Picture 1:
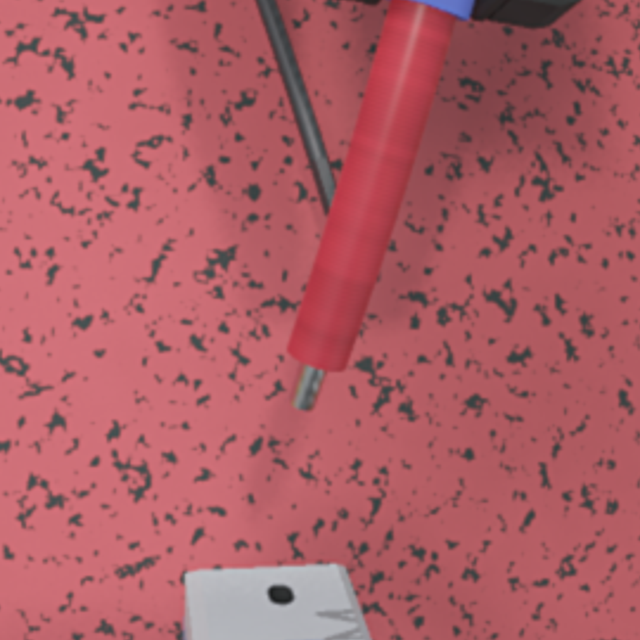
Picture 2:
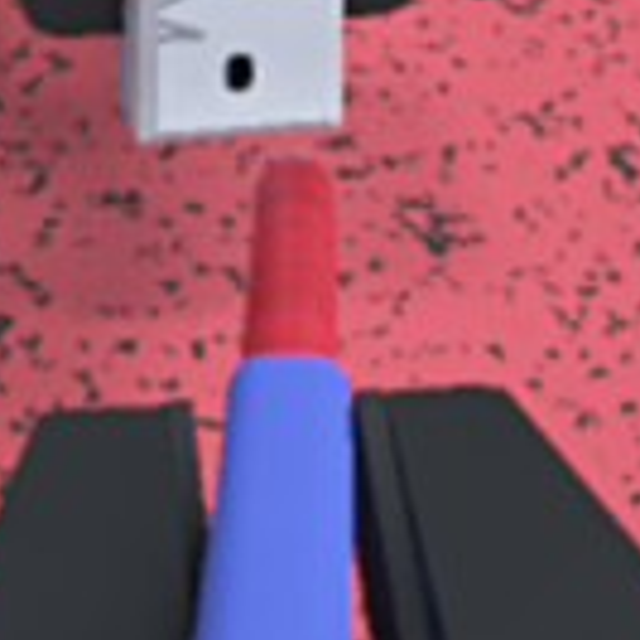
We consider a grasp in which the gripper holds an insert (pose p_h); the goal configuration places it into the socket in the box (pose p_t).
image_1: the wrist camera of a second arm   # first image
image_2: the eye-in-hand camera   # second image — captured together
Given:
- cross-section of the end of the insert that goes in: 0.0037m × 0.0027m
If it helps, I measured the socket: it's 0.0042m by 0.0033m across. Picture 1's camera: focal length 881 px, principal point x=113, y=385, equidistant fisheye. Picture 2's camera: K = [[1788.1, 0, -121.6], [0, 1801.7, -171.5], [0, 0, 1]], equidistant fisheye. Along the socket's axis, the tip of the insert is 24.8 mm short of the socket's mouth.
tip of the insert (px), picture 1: x=300, y=403
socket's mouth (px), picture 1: x=280, y=594
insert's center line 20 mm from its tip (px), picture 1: x=359, y=225
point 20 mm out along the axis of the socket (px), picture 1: x=293, y=447
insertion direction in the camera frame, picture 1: [0.02, 0.91, 0.41]
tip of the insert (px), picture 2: x=295, y=169
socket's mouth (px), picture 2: x=239, y=72
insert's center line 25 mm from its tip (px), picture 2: x=291, y=296
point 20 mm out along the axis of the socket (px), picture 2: x=288, y=141
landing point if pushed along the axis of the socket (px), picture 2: x=233, y=81
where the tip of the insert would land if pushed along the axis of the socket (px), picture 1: x=284, y=590

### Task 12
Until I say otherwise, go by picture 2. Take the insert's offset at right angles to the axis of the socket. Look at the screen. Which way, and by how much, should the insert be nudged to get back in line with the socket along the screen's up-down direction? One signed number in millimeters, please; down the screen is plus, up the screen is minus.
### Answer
-0.8 mm

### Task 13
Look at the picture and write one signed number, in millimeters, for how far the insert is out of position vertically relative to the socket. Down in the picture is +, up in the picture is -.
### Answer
+0.8 mm

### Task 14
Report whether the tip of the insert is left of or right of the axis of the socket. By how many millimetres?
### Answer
left, 0.6 mm

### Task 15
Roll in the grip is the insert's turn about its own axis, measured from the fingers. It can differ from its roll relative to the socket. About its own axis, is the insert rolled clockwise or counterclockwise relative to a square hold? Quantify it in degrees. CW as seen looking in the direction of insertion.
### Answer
Can't tell exactly from this view: probably between 22.0° clockwise and 7.0° counterclockwise. I'd look again from closer, or from another side.

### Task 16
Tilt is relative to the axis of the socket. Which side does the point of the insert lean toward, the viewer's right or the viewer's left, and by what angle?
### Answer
The viewer's right, 14.6°

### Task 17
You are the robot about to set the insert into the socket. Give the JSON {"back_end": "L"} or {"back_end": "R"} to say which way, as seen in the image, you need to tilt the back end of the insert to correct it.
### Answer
{"back_end": "R"}

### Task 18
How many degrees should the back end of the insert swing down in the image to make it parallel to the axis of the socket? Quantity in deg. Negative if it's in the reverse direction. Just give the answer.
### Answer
-1.2

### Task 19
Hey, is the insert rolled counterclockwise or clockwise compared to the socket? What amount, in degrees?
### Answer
Can't tell exactly from this view: somewhere between 11.0° clockwise and 19.0° counterclockwise. A closer look or another angle would help.
